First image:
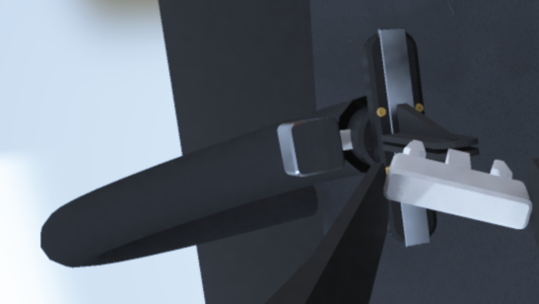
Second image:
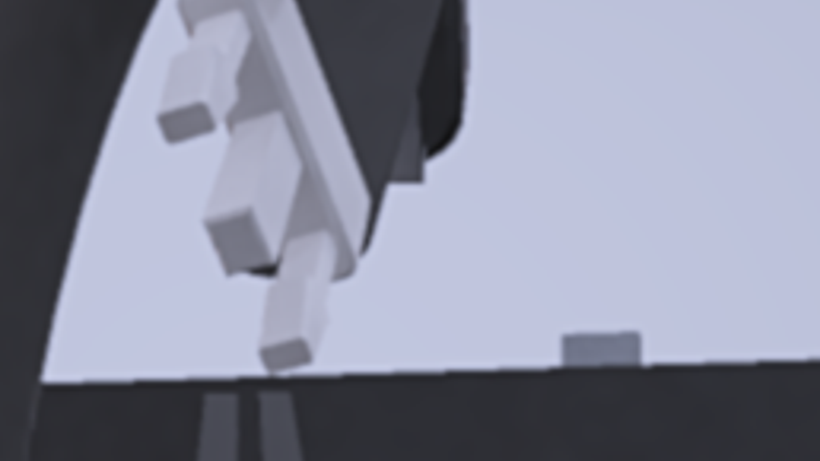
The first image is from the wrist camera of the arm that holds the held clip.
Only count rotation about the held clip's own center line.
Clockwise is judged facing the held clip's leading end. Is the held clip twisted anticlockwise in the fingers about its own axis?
yes
